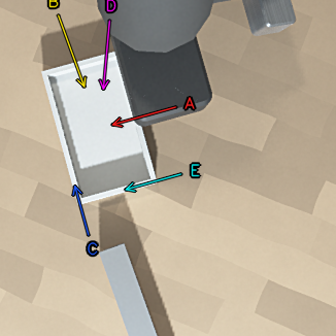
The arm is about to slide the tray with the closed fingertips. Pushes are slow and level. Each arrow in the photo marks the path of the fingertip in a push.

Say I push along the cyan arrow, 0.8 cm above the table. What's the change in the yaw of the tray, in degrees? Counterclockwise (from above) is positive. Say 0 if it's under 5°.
-19

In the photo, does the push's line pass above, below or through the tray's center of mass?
Below it

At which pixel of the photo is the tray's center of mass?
(99, 128)

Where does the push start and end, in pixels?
From (181, 174) to (126, 189)
